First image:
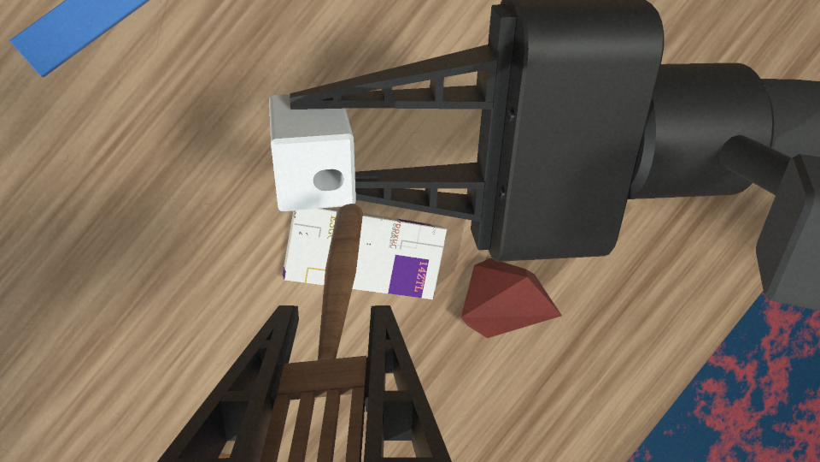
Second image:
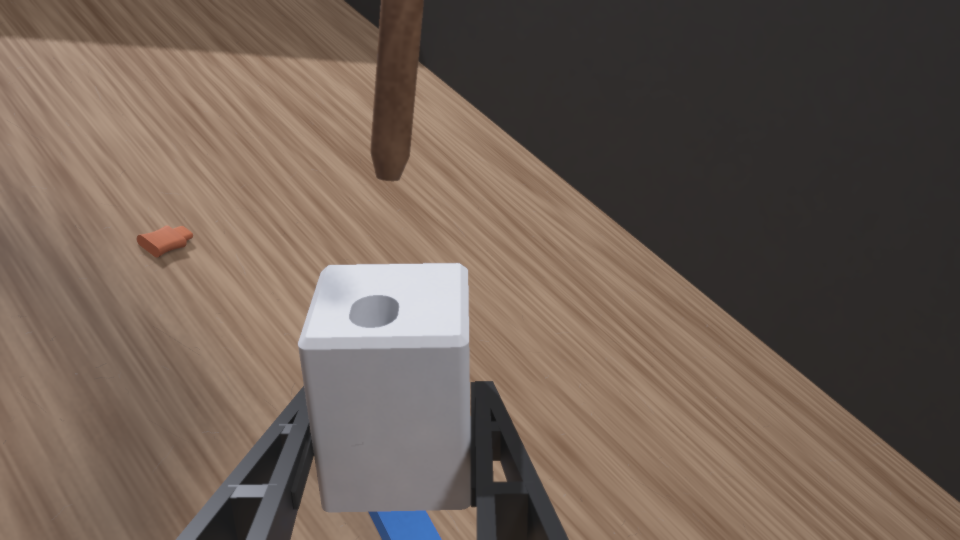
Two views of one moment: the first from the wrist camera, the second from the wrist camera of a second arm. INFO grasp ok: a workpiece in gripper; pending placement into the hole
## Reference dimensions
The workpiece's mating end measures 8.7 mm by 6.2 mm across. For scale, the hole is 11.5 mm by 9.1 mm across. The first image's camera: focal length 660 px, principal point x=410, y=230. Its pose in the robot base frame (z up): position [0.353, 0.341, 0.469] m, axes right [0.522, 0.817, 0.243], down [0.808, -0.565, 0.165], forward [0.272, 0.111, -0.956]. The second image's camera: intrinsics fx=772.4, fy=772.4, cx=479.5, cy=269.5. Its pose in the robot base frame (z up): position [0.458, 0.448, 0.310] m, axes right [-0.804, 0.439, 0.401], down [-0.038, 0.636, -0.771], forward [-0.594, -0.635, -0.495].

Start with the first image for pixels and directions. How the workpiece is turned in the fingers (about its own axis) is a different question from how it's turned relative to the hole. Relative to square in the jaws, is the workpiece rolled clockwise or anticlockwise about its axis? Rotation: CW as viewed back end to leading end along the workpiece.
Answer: Anticlockwise
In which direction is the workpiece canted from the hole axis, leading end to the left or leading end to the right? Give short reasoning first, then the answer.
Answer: Leading end at x=350, y=208
50 mm back along its center line: x=337, y=289
If it were straight, that would be at x=372, y=306
The difference has a component of 30.3 px to the left
At about 3.76 px/mm, that's 30.3 / 3.76 = 8.1 mm
Its back end leans asin(8.1 / 50) = 9° that way, so its leading end points to the right
Answer: Right
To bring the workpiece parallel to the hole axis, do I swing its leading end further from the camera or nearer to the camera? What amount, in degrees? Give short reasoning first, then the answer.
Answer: If it were straight, the workpiece would be seen about 33° from end-on
It's seen about 25° from end-on
Its back end leans 33 - 25 = 8° nearer to the camera, so its leading end points further from the camera
Answer: Nearer, 8 degrees
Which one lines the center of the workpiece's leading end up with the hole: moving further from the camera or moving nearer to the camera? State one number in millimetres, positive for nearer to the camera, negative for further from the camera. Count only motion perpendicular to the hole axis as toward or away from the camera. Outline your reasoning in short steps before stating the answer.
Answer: The first image: leading end at x=350, y=208, hole at x=328, y=180
The second image: leading end at x=387, y=177, hole at x=374, y=310
Let g be the gap along the axis, d the offset away from the first image's camera, and s the offset to the right in the first image
s ≈ 5.5 mm
In the first image it looks 10.6 mm out along the axis: 0.5 g + 0.87 d - 0.02 s = 10.6
In the second image it looks 21.3 mm out along the axis: 0.85 g + 0.01 d - 0.53 s = 21.3
Solving: g = 28.5 mm, d = -4.1 mm
Answer: -4.1
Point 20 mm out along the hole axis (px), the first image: x=333, y=208
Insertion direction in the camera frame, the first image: [-0.19, -0.55, 0.81]
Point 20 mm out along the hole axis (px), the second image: x=366, y=212
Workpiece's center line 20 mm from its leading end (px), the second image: x=398, y=50
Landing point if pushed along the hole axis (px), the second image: x=398, y=325
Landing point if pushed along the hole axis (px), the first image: x=341, y=167
